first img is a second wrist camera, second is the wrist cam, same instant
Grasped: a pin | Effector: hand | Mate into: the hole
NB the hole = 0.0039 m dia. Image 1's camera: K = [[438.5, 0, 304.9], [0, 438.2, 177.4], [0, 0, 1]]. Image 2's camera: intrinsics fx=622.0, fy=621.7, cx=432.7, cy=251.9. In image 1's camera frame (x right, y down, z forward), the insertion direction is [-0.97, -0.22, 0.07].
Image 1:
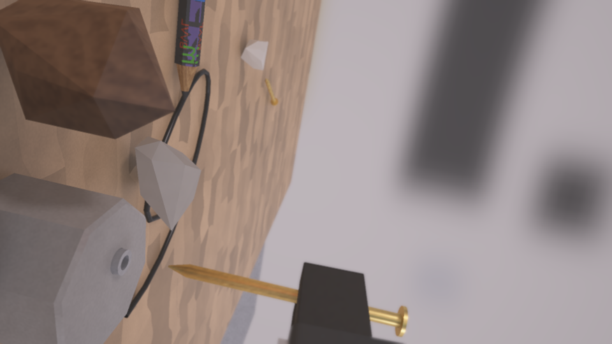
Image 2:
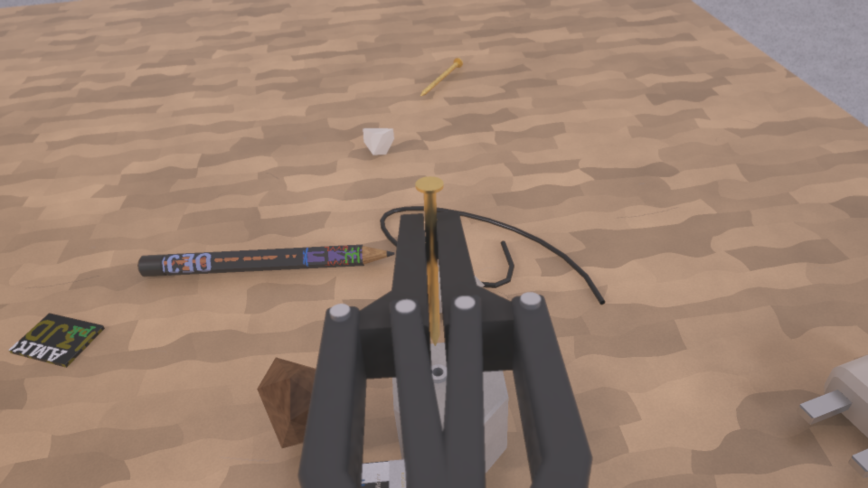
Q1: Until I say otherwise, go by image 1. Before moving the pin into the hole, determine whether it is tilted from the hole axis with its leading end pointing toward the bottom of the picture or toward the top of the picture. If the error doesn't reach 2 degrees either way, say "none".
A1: none
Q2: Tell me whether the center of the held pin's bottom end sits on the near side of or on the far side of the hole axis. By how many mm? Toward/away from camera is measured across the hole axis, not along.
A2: far side, 1.8 mm
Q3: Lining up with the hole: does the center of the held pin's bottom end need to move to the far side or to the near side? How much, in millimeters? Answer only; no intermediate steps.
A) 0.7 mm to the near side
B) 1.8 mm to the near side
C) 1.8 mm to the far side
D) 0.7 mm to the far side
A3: B
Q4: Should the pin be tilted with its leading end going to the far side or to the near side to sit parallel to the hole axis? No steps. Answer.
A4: far side
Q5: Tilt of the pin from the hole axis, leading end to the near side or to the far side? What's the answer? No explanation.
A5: near side
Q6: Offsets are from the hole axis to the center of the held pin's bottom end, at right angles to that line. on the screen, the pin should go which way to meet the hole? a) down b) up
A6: a
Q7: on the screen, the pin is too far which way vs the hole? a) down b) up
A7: b
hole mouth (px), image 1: [124, 262]
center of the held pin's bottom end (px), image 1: [168, 266]
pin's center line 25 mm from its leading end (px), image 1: [262, 288]
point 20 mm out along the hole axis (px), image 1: [199, 280]
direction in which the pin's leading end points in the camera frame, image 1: [-0.97, -0.23, 0.01]
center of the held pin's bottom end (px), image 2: [435, 345]
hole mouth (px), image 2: [437, 371]
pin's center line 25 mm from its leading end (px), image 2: [433, 288]
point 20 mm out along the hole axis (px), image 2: [434, 331]
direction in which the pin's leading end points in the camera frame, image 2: [0.03, 0.80, 0.59]
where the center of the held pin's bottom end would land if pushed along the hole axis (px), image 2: [436, 366]
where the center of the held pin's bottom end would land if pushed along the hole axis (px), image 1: [129, 256]
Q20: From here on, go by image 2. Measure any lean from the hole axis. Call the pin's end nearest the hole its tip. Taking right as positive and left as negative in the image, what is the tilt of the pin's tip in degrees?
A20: -1.9°
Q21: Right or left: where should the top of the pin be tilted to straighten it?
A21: left
